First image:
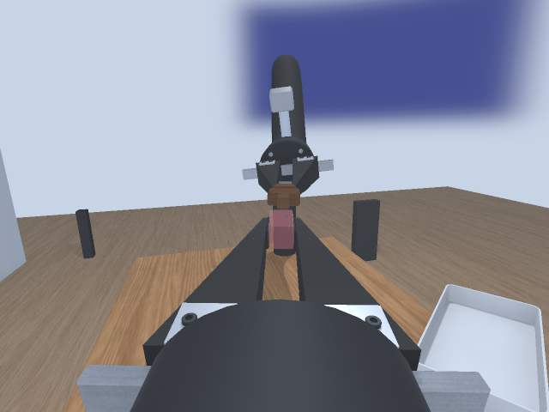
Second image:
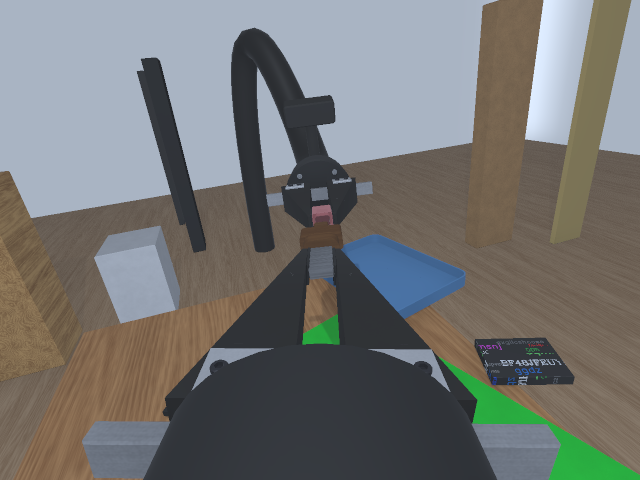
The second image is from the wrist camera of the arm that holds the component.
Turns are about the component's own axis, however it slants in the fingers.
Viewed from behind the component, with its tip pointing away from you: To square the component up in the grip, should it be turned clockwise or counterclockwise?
Clockwise

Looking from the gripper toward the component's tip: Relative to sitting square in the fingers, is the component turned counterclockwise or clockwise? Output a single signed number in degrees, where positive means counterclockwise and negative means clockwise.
7

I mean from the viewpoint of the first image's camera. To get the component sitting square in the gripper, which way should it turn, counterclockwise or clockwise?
Counterclockwise
